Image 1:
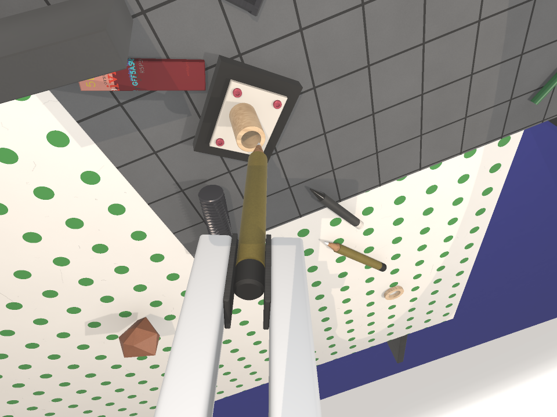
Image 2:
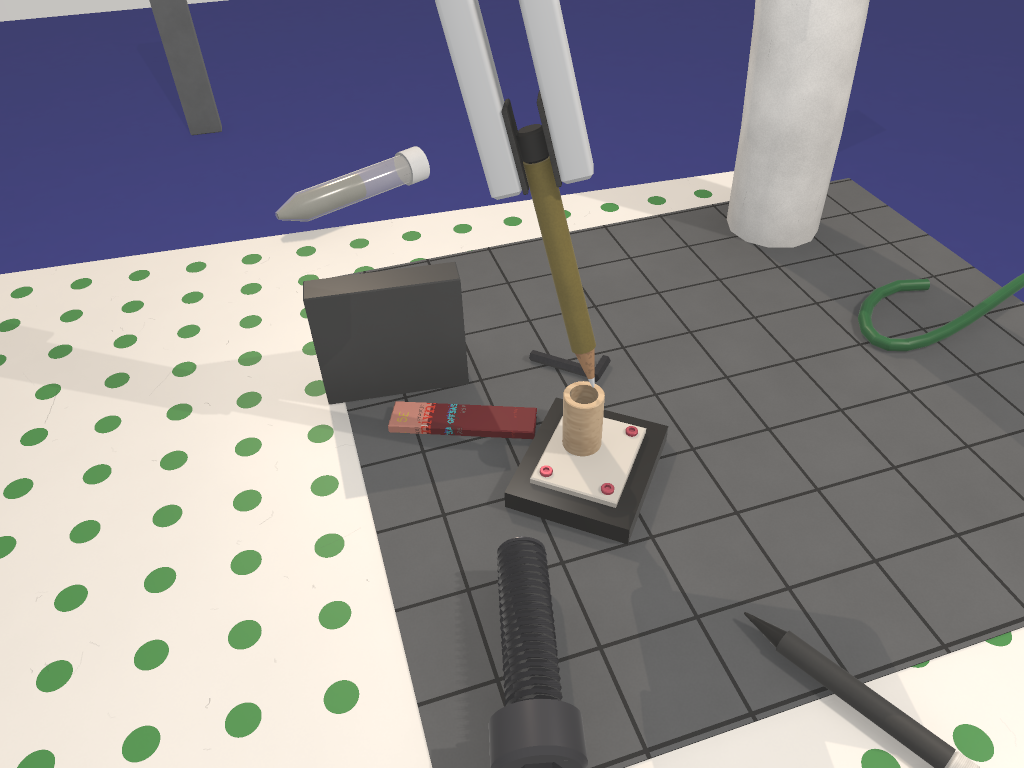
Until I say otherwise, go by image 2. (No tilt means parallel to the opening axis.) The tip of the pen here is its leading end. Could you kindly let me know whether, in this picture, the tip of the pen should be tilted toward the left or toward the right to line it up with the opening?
The tip should be tilted toward the left.

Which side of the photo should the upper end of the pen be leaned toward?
The right.

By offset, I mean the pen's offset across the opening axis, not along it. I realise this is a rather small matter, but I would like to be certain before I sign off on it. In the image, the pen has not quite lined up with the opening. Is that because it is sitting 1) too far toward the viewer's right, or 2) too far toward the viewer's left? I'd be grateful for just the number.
1

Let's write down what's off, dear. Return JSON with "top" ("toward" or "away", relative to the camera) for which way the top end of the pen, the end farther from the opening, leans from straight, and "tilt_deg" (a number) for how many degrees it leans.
{"top": "away", "tilt_deg": 7}
